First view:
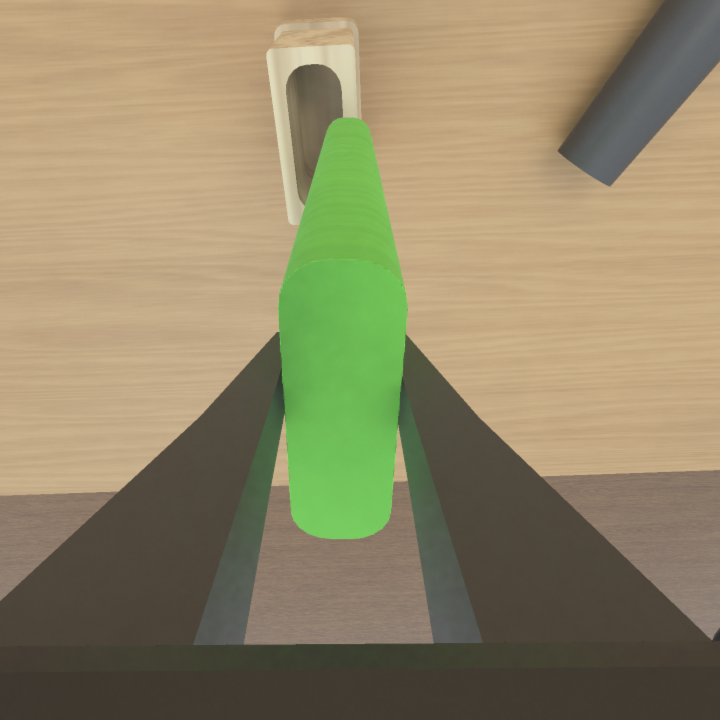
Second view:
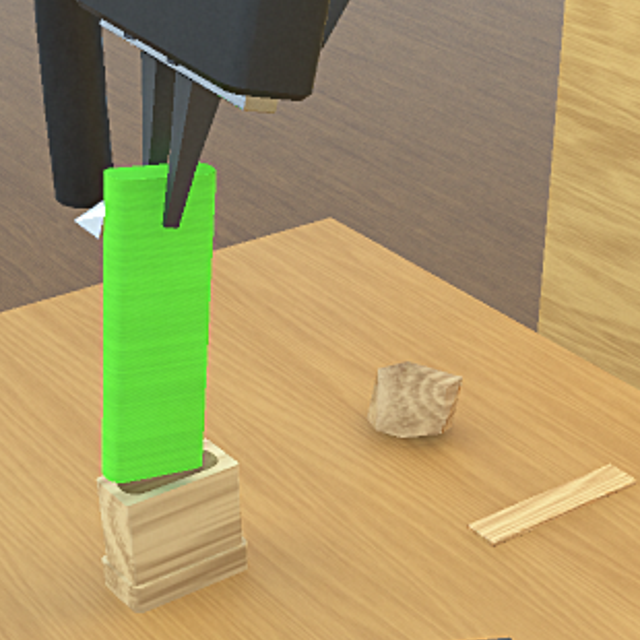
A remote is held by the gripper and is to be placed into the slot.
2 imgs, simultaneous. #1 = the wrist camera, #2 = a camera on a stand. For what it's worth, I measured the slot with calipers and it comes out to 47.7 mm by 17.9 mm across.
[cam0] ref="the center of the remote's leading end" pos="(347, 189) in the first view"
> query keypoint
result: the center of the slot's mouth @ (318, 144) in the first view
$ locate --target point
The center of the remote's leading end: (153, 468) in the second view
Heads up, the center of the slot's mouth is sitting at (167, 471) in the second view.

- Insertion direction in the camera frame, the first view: [-0.02, -0.63, 0.78]

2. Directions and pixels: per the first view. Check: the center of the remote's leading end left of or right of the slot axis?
Right

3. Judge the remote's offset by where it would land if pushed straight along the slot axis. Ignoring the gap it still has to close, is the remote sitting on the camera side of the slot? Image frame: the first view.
No
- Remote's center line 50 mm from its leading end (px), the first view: (346, 236)
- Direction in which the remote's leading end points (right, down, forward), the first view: [0.00, -0.53, 0.85]

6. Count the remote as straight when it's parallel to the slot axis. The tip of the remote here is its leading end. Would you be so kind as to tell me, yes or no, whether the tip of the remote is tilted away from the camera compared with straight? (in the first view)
Yes

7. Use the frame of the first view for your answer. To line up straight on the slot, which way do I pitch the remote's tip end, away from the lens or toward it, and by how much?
Toward the lens, 7.4°
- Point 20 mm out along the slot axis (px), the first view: (315, 163)
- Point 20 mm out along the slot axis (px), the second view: (164, 431)

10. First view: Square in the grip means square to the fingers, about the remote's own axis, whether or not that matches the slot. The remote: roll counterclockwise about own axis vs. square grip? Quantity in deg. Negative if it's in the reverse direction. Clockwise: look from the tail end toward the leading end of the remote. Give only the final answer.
-0.1
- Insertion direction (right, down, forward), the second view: [-0.01, 0.77, 0.63]
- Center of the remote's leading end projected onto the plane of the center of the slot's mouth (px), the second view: (155, 489)
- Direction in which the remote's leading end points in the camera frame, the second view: [-0.11, 0.82, 0.56]

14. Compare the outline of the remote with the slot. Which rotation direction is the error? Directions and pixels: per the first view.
Clockwise

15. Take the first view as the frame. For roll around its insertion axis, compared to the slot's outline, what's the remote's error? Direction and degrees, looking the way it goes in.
Clockwise 3.9°
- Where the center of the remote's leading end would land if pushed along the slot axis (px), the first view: (347, 178)
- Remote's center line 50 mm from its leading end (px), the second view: (155, 358)

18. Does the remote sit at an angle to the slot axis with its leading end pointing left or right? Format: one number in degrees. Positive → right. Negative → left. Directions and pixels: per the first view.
1.2
